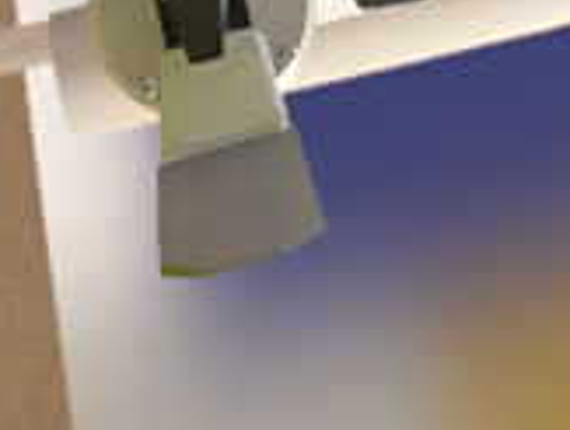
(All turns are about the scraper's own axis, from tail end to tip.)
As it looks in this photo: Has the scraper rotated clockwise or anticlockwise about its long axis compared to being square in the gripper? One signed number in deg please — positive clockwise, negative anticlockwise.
-2.9
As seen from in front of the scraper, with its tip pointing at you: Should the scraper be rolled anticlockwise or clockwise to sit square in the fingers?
Clockwise
